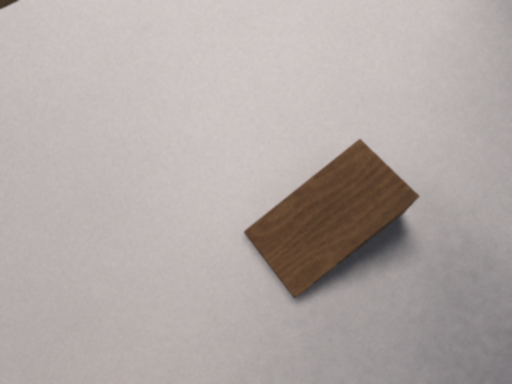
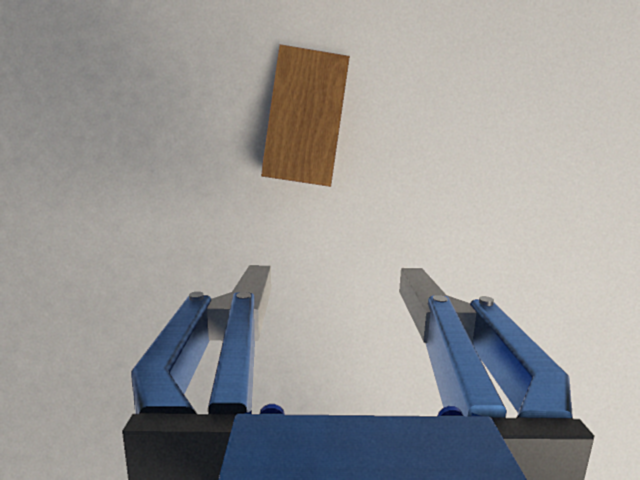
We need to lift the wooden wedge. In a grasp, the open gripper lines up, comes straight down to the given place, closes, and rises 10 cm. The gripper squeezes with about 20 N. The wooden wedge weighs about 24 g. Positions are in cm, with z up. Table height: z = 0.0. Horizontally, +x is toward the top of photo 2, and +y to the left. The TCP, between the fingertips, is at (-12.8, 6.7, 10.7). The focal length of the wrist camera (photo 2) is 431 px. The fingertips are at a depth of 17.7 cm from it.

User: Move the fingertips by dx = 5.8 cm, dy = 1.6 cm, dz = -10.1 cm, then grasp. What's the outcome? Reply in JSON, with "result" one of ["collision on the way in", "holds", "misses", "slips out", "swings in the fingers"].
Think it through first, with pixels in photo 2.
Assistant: Open fingertips: (257, 126) and (346, 128)
Their height above the table: 0.6 cm
Way in: clear.
The fingers overlap it by 1.1 cm from their tips.
Width at the pads: 4.1 cm
Once gripped, the pads press on it about 5° from head-on.
Weight: about 24 g
Center of mass: (303, 132), 0.3 cm horizontally from the middle of where it's gripped
The pads can hold that.
Answer: {"result": "holds"}
